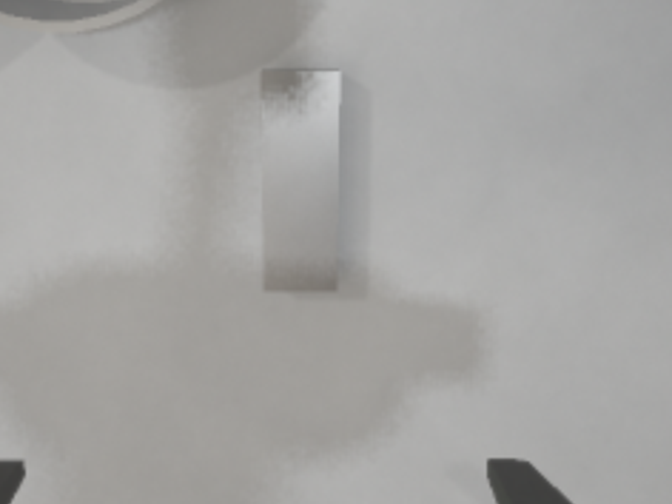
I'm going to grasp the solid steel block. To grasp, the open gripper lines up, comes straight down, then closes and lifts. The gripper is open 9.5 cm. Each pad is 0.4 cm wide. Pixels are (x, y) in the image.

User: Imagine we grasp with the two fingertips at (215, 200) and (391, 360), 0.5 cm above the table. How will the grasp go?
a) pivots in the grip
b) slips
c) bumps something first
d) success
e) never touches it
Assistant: b
